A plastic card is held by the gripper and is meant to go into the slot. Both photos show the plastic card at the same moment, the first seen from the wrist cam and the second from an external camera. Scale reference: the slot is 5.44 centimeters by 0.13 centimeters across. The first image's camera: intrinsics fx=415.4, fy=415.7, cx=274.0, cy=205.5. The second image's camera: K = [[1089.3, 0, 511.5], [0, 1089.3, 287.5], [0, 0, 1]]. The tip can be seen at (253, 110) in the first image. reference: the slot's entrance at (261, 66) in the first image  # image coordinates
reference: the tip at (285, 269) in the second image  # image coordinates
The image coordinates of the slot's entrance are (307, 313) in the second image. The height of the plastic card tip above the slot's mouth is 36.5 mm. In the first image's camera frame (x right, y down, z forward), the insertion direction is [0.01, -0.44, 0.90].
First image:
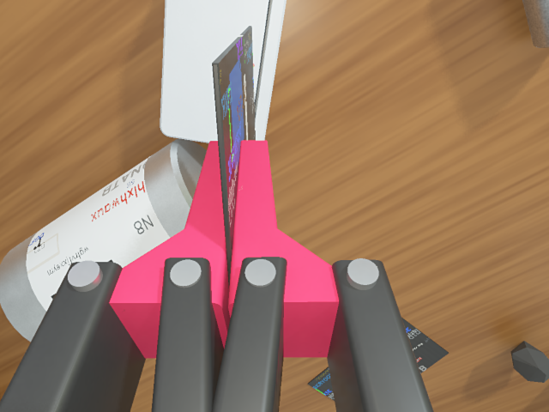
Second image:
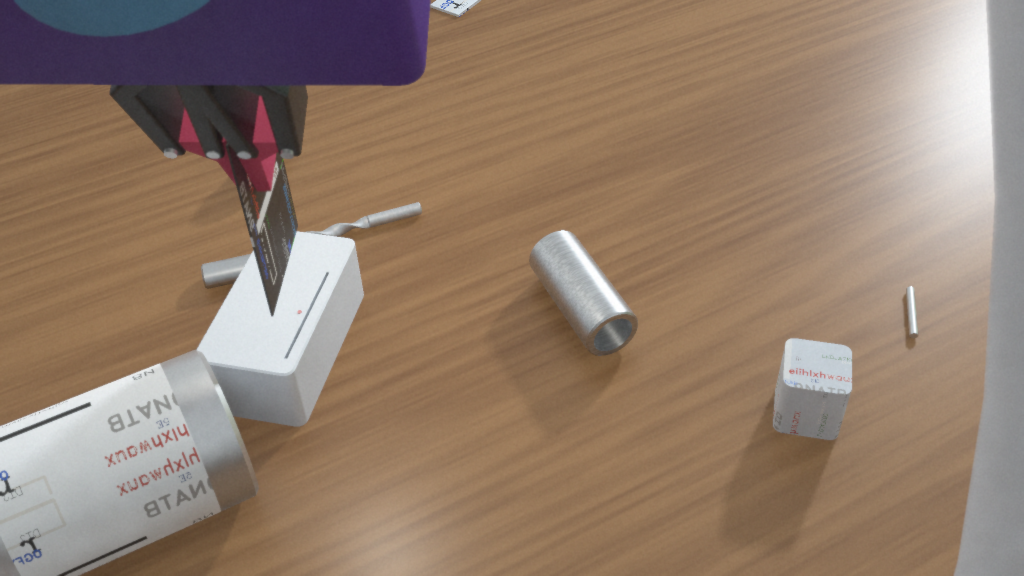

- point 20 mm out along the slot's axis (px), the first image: (259, 74)
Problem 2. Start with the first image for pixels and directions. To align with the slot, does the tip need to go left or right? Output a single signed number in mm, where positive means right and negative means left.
1.5
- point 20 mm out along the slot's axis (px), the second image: (300, 281)
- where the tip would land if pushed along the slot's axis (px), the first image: (257, 90)
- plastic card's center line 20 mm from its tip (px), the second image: (276, 234)
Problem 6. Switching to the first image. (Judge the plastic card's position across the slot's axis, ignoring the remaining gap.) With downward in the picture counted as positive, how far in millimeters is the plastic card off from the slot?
+9.8 mm
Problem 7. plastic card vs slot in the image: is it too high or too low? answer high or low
low
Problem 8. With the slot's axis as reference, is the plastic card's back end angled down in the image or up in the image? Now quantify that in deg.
1° down
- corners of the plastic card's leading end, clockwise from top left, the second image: (295, 228), (297, 228), (274, 314), (271, 314)
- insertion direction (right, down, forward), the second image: [0.03, 0.71, 0.70]
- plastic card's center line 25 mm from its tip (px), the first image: (249, 131)
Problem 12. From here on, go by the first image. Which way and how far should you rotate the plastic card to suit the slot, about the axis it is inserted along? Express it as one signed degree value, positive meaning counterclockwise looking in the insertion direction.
-10°
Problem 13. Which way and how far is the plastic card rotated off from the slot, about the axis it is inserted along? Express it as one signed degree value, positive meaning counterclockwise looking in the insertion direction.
+10°
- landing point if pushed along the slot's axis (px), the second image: (299, 329)
